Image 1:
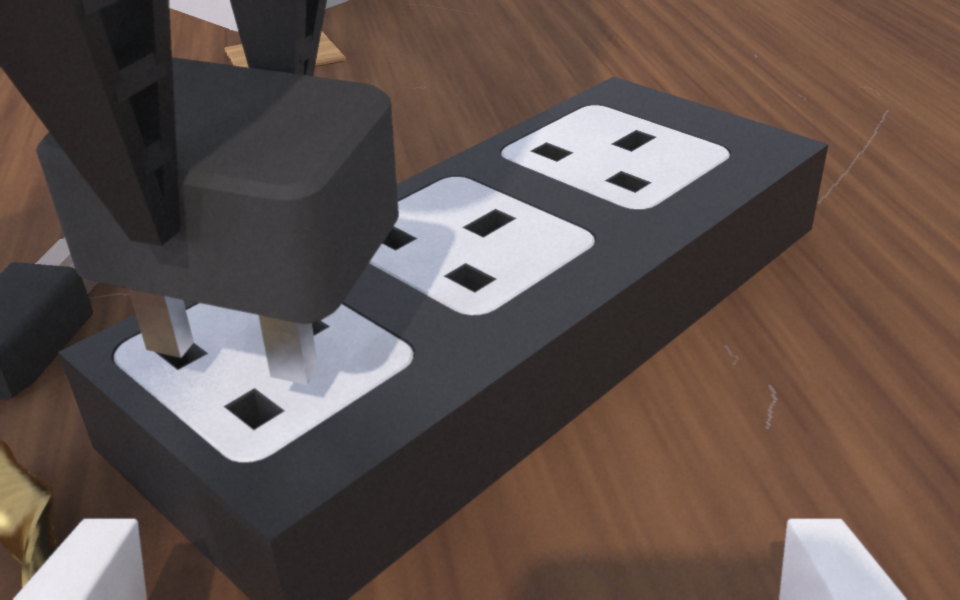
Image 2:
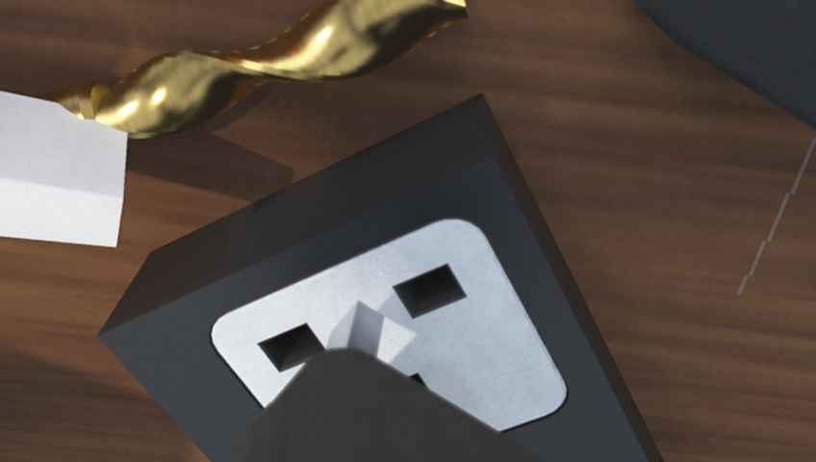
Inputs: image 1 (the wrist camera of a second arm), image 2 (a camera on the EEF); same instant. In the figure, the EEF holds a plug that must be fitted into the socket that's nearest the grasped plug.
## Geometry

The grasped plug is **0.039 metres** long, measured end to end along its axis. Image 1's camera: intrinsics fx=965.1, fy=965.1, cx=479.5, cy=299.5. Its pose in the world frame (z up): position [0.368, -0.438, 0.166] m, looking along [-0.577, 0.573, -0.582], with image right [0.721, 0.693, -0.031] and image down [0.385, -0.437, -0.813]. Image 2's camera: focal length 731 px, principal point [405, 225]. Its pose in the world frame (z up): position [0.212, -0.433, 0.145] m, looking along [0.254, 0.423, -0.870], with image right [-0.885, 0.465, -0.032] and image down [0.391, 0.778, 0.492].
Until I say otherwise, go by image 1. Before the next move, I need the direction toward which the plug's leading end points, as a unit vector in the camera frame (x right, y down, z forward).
[0.01, 0.78, 0.62]
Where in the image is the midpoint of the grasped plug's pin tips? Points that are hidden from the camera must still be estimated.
[259, 324]
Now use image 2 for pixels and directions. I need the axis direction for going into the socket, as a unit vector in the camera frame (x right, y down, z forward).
[0.03, -0.49, 0.87]
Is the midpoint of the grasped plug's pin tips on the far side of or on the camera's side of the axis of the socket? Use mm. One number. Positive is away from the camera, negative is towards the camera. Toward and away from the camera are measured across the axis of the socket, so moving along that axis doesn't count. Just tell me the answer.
1
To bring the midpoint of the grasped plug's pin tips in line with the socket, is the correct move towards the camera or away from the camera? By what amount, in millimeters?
towards, 1 mm
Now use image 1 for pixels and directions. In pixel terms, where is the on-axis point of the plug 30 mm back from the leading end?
[229, 168]
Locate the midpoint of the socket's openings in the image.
[262, 352]
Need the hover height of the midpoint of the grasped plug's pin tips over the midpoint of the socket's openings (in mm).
8 mm
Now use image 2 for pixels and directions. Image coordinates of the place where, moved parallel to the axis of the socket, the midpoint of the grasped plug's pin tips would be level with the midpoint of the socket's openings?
[375, 370]
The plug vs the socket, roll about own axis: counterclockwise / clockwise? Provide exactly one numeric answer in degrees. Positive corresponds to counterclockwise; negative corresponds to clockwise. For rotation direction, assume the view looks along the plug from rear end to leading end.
27
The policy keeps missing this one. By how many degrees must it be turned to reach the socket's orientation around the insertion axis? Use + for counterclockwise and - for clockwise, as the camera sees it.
-27°
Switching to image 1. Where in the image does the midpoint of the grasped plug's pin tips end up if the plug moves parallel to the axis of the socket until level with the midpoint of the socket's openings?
[266, 360]
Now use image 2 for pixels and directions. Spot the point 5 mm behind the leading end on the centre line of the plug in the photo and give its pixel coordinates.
[366, 434]
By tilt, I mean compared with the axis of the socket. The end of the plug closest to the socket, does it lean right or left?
It leans right.
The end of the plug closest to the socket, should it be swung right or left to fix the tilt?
It should be swung left.
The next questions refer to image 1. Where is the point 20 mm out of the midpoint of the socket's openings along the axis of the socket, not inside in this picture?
[242, 255]
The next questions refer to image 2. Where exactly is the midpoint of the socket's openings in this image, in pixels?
[391, 368]
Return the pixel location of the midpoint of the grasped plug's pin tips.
[371, 407]
